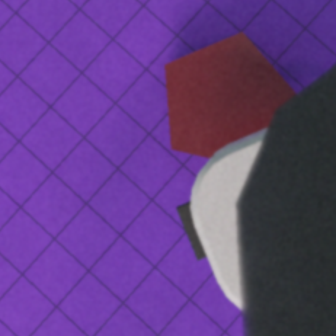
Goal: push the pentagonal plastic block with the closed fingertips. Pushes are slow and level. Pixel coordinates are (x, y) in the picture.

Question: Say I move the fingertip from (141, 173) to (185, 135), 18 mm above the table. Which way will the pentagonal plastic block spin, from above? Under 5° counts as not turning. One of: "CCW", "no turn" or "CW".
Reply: no turn
